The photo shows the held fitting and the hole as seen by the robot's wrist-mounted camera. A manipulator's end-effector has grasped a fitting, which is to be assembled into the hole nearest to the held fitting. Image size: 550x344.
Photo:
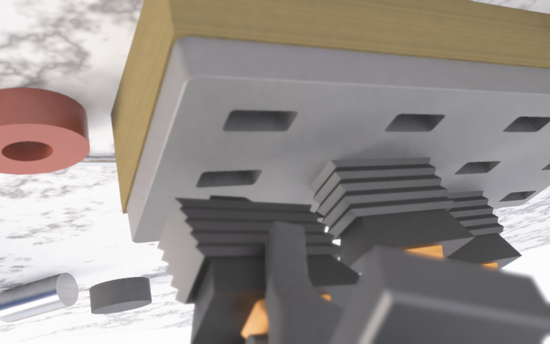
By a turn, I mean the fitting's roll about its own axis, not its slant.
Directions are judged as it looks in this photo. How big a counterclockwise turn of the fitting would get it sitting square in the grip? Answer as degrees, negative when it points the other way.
8
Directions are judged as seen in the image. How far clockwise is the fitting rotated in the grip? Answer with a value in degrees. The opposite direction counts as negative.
8
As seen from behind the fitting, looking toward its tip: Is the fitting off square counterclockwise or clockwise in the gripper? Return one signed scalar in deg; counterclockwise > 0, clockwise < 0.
-8
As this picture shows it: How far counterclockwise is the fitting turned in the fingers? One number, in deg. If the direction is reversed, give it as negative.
-8
